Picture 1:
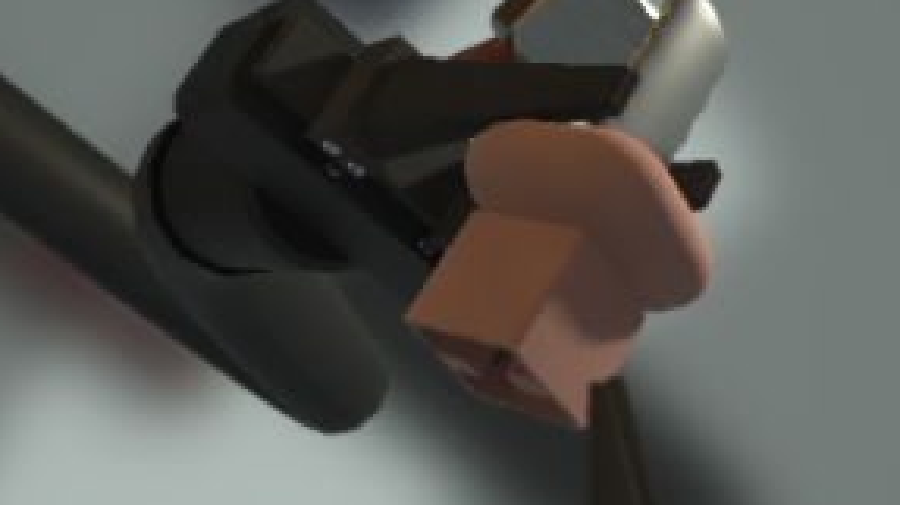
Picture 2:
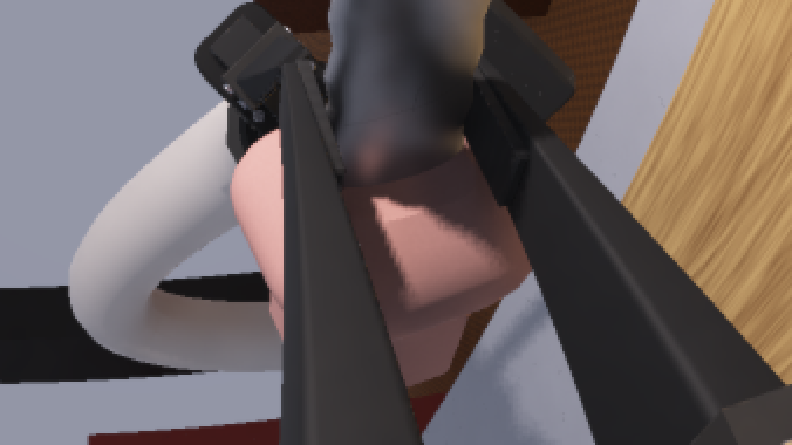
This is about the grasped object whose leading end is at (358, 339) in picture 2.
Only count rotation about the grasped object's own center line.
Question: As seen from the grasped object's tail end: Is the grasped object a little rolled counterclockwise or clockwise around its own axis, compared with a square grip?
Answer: Counterclockwise
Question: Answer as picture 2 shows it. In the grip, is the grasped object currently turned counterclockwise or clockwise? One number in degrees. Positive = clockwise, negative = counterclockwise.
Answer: -12
